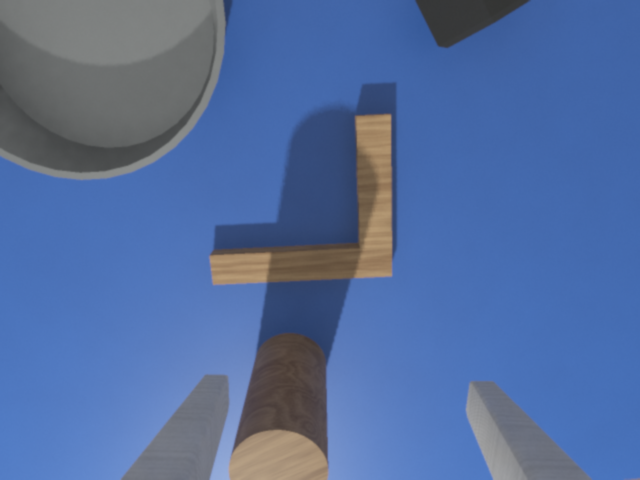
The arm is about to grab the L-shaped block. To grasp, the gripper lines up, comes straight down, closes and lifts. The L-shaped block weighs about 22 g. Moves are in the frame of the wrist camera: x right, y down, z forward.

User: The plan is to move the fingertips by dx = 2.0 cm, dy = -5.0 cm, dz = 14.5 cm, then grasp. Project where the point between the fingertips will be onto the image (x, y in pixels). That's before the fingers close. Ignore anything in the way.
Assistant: [368, 227]

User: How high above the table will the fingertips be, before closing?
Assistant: 0.5 cm

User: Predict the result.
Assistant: It's held firmly, and lifts cleanly.

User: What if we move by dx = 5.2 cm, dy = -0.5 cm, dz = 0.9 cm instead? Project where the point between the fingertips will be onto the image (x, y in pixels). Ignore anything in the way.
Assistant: [520, 365]

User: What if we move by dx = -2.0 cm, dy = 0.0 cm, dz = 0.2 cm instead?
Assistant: [277, 391]
